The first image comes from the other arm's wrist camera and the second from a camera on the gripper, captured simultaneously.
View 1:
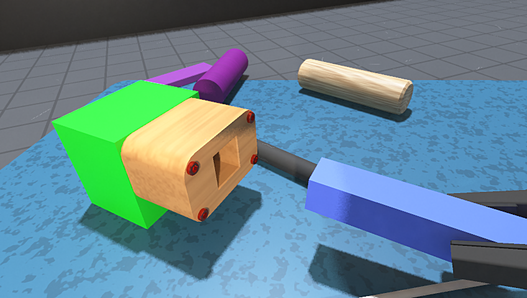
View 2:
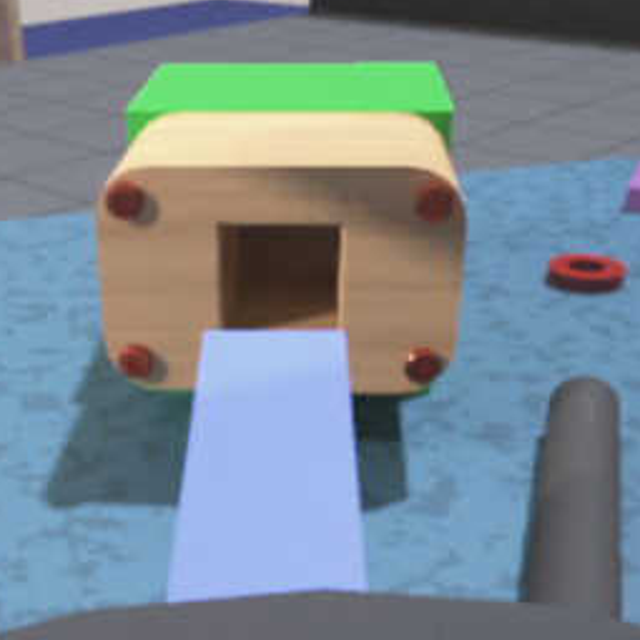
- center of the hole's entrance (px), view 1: (227, 162)
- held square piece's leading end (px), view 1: (313, 182)
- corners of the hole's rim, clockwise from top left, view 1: (213, 157), (236, 136), (239, 167), (219, 188)
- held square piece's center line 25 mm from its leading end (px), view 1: (369, 201)
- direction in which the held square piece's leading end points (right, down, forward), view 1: [-0.90, -0.28, 0.34]
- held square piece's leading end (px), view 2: (273, 391)
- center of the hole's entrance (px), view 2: (280, 285)
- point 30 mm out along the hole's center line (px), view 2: (270, 358)
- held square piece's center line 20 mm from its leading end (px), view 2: (271, 480)
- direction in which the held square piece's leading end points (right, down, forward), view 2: [0.05, -0.57, 0.82]
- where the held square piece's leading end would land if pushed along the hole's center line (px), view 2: (288, 271)
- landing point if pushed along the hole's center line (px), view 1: (228, 157)

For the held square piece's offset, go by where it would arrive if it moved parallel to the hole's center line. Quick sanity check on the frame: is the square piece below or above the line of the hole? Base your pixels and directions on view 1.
Above

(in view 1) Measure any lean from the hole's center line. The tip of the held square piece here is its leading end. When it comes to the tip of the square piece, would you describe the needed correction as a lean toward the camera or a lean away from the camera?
Away

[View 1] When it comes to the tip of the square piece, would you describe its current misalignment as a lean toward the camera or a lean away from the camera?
Toward

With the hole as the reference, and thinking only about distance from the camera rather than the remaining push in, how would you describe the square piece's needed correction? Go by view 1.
Further from the camera
